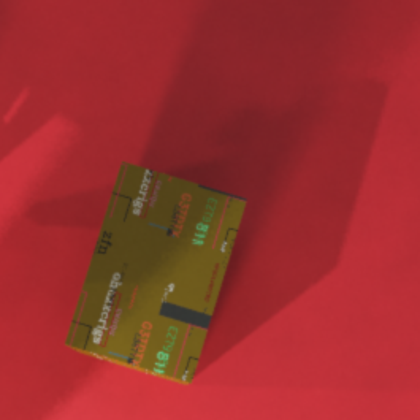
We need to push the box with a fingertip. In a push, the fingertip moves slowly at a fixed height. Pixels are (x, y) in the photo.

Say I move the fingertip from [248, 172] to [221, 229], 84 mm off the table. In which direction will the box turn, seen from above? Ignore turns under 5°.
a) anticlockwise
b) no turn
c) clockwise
c
